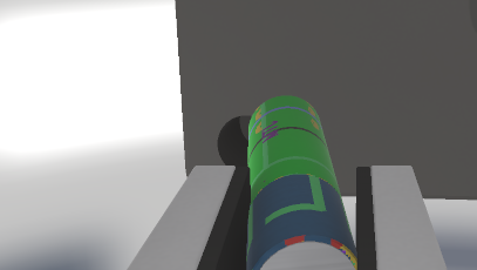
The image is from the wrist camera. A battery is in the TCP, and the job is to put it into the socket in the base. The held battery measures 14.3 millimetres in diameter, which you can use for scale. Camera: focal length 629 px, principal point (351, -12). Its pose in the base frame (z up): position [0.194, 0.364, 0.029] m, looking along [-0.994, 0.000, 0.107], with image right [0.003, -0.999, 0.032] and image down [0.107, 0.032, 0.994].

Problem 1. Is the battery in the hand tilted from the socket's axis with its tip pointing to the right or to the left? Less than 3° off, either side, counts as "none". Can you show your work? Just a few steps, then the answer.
Tip at (284, 129)
30 mm back along its center line: (295, 206)
If it were straight, that would be at (238, 194)
The difference has a component of 54.6 px to the right
At about 6.43 px/mm, that's 54.6 / 6.43 = 8.5 mm
Its tail end leans asin(8.5 / 30) = 16° that way, so its tip points to the left
Answer: Left
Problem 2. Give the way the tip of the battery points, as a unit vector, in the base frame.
[-0.99, 0.15, -0.07]
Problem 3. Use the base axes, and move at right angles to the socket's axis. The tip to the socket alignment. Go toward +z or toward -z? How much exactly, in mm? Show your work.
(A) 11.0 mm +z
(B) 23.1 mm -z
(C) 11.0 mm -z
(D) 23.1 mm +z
Move to the right ≈ -13.8 mm, along [0.13, -0.99, 0.03]
Move toward the bottom of the picture ≈ 11.4 mm, along [0.00, 0.03, 1.00]
z: -13.8 × 0.03 + 11.4 × 1.0 = 11.0 mm
Answer: A
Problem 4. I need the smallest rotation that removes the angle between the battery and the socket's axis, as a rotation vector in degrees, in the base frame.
[-1, 4, 16]
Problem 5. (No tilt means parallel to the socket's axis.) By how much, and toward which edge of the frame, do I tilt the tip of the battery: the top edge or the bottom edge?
4° toward the bottom edge
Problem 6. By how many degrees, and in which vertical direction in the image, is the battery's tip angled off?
4° up
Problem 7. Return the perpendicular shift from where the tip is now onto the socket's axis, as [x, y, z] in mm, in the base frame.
[-1.9, 14.0, 11.0]
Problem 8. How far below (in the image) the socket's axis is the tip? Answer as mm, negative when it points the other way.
-11.4
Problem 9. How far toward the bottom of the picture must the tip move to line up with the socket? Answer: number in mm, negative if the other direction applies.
+11.4
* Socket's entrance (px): (247, 146)
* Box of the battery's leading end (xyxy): [248, 94, 320, 162]
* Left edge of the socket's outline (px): (217, 144)
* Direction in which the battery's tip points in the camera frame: [-0.15, -0.17, 0.97]
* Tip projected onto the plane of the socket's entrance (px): (305, 100)
